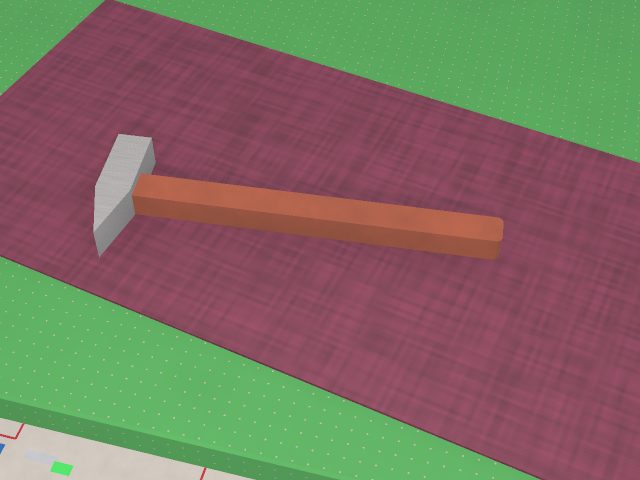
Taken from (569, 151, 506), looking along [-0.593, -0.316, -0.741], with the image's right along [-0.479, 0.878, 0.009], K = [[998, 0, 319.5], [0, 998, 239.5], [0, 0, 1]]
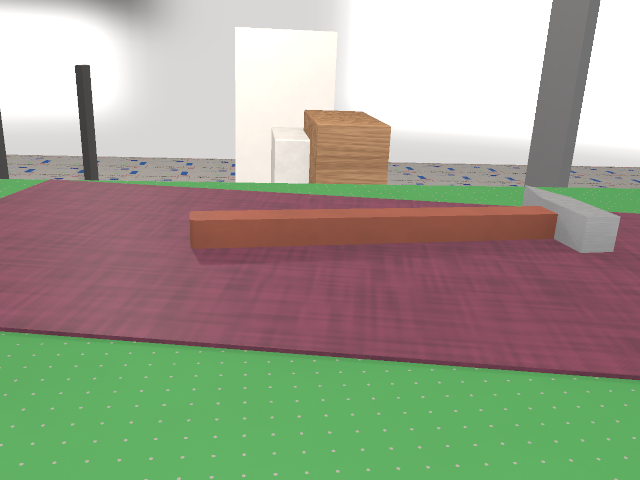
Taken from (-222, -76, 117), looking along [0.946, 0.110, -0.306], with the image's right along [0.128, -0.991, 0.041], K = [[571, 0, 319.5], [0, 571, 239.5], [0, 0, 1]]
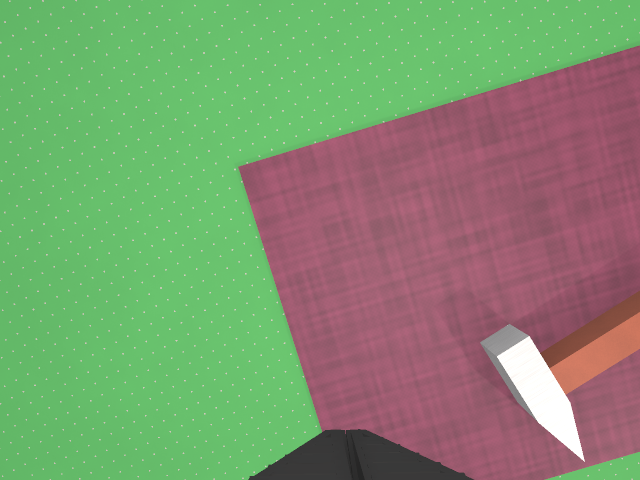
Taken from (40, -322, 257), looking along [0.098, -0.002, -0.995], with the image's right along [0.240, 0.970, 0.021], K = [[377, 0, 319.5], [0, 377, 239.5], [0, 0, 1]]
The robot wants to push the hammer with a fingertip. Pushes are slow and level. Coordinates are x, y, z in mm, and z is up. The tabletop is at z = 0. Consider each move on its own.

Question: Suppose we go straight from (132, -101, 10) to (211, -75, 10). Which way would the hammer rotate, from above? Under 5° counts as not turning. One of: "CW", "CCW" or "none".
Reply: CW

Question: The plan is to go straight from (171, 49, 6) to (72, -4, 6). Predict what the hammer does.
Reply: It slides, and turns counterclockwise by about 20° (seen from above).

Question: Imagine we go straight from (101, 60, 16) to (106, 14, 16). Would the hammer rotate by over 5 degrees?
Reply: No.

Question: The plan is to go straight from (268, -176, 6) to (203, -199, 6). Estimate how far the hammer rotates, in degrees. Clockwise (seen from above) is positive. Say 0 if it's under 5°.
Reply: 22

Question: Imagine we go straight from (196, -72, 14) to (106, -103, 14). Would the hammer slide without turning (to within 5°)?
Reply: No.

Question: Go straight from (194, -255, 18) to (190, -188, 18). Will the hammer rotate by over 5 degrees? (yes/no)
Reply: no

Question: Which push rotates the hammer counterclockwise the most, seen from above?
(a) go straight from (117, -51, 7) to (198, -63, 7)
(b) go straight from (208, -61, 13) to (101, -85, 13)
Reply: (b)
